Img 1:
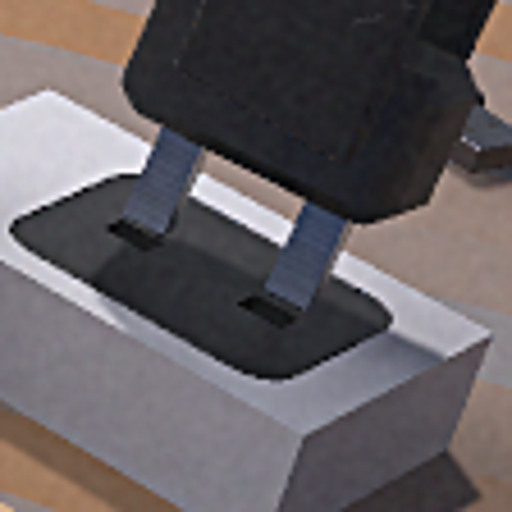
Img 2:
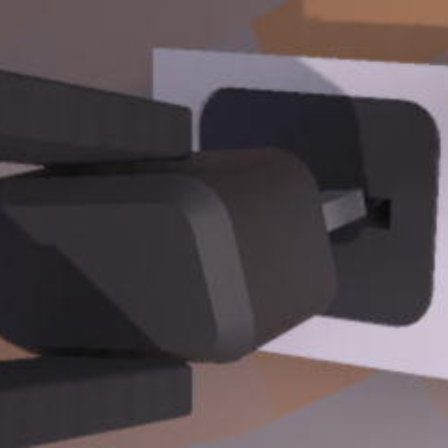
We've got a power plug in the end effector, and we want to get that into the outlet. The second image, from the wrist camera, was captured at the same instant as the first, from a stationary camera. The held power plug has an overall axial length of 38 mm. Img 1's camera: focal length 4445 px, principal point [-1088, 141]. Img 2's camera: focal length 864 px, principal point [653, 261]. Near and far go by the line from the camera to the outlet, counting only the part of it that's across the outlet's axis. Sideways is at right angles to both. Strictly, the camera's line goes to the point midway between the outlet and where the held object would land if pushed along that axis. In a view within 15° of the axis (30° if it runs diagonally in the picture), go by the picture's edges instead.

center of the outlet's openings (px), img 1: [200, 273]
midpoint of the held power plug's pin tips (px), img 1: [216, 262]
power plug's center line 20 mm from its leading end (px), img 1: [276, 133]
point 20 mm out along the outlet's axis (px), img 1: [243, 149]
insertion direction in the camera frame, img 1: [-0.15, 0.86, 0.50]
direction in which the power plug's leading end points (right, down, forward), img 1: [-0.30, 0.88, 0.36]
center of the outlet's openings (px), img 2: [311, 205]
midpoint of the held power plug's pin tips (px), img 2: [289, 203]
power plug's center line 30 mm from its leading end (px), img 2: [139, 258]
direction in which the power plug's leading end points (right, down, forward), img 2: [0.26, -0.30, 0.92]
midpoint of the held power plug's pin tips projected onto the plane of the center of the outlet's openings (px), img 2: [301, 202]
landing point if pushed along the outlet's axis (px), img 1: [210, 280]
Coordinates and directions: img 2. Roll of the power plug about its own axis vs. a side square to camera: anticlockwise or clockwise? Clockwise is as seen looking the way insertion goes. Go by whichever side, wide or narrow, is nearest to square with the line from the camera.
clockwise
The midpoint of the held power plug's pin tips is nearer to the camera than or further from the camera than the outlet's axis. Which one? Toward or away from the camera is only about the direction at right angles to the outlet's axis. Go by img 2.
further
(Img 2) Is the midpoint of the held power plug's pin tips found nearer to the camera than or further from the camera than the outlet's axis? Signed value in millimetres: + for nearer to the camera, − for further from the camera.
-1.9
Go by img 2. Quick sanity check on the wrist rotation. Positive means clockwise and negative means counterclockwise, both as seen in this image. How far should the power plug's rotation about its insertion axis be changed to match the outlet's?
7°
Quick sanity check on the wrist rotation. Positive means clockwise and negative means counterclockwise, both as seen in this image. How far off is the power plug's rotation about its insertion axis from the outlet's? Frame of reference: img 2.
-7°
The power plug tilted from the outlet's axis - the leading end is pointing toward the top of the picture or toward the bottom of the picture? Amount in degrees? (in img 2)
up, 12°
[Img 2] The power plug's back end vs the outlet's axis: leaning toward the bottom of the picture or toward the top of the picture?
down
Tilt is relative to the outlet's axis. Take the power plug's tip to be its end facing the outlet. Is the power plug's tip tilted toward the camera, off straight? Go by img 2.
Yes.
